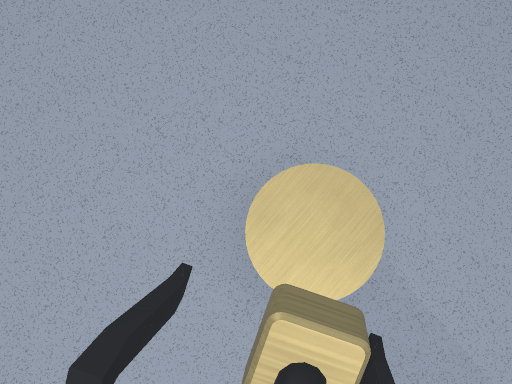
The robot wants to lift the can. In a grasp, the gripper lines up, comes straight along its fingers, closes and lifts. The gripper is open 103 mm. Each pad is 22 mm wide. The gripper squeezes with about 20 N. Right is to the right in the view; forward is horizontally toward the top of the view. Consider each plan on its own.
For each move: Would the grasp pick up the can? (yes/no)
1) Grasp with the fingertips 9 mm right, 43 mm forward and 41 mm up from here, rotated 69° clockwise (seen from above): yes
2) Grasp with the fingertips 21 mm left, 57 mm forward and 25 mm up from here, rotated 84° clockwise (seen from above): no
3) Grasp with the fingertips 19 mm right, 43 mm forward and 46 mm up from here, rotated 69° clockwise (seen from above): yes
